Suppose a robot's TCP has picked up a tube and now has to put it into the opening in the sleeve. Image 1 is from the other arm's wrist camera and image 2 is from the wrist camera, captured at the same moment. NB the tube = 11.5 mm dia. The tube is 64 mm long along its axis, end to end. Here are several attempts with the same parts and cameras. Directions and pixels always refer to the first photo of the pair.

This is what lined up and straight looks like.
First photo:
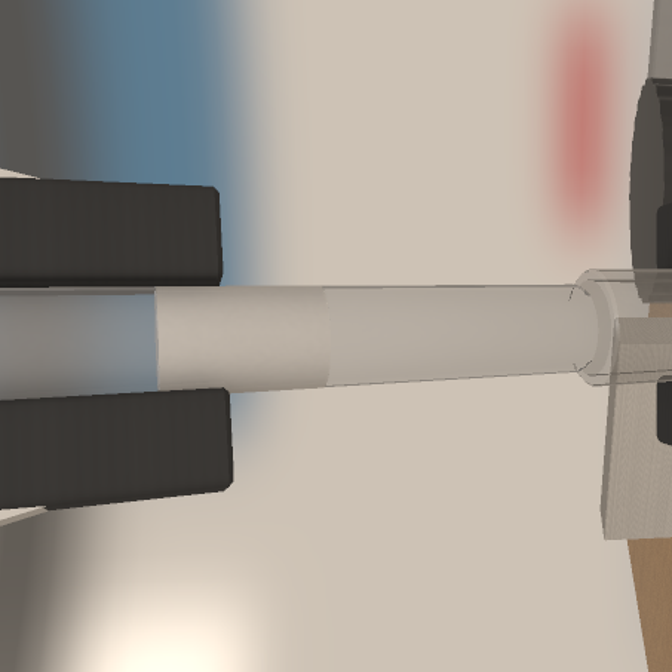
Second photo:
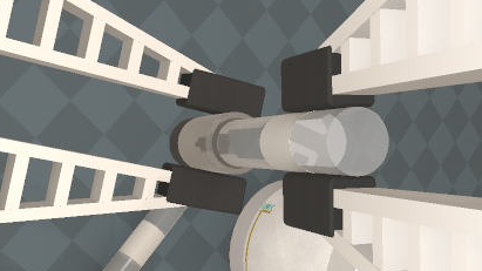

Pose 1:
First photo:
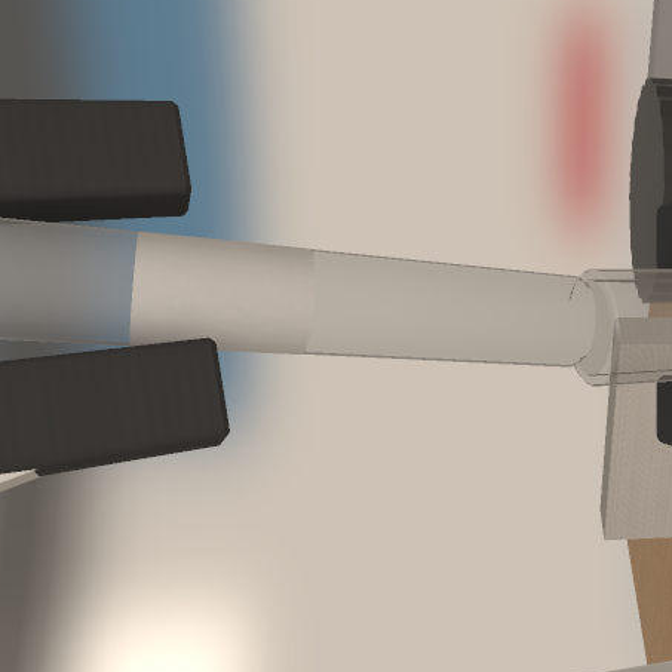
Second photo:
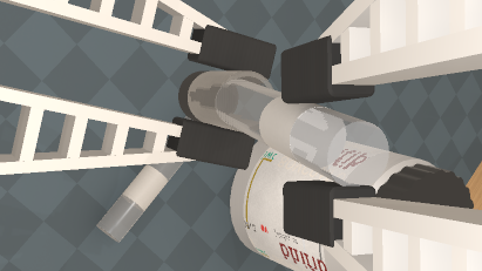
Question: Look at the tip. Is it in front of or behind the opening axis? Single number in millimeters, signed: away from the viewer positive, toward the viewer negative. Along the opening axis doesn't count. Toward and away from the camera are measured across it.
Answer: -4

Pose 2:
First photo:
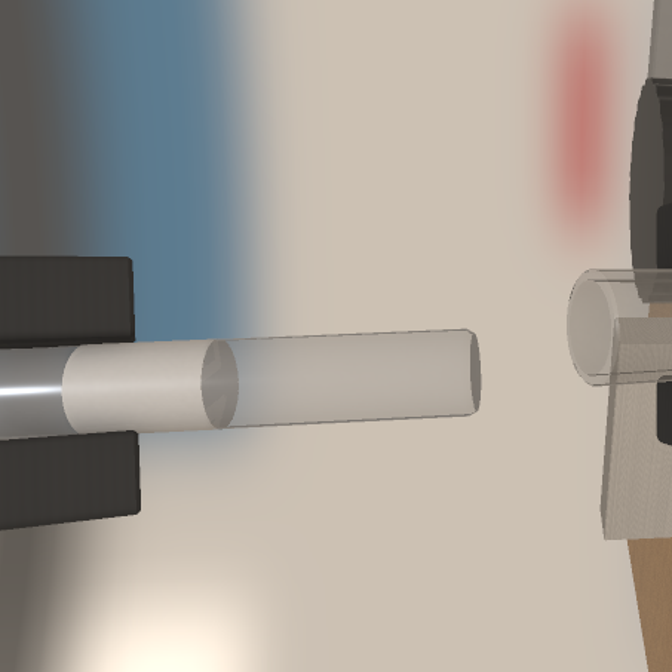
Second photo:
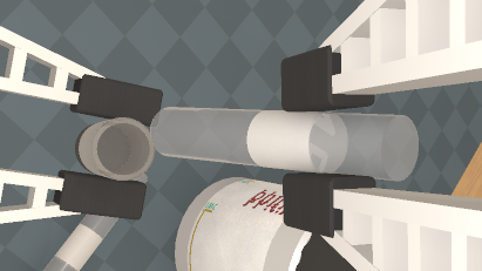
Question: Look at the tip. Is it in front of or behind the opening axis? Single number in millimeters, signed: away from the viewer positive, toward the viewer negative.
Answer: 8

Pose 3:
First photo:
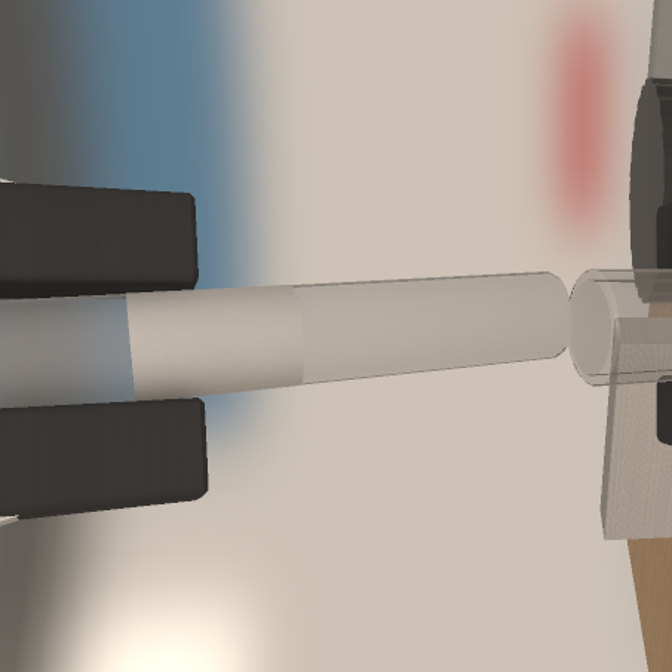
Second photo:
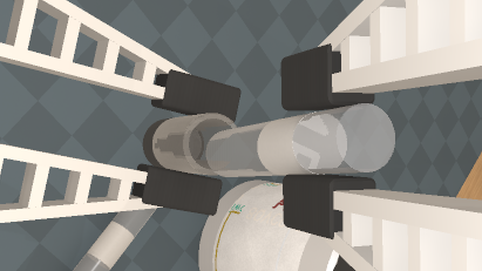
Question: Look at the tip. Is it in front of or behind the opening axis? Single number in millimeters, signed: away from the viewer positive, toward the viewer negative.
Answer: 3

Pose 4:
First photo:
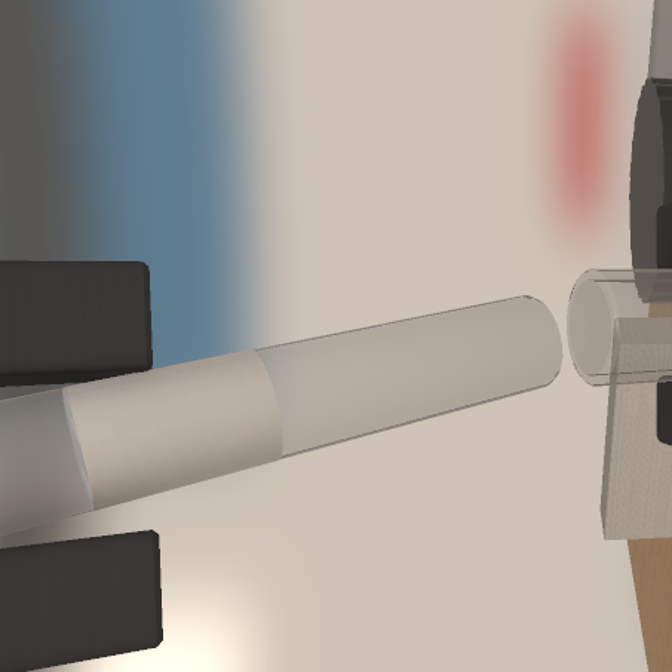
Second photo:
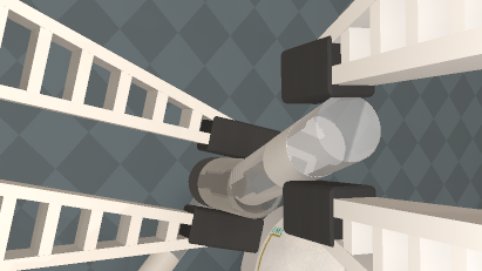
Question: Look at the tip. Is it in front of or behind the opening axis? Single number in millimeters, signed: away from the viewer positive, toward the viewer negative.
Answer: -5

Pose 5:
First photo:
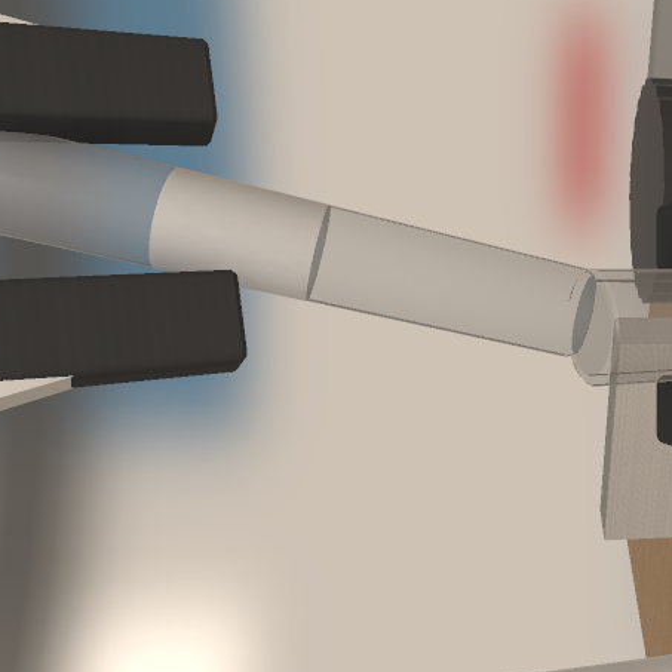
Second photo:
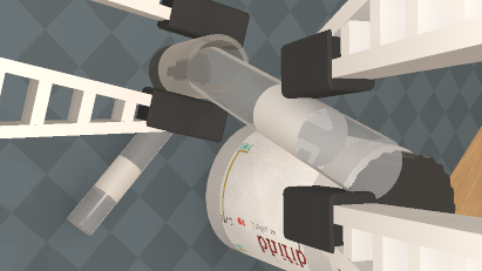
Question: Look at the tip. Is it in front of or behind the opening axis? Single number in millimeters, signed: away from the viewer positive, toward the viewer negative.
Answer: -4
